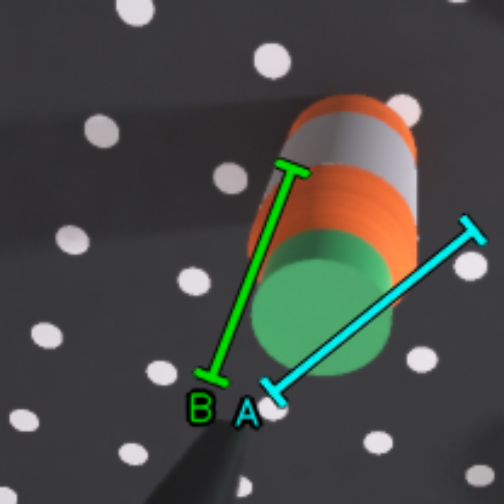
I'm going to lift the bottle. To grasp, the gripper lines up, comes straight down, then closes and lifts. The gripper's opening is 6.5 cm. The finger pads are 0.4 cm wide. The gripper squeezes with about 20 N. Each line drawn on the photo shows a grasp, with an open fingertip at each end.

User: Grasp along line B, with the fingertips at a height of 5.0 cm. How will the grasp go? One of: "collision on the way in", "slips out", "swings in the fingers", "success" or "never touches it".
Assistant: collision on the way in
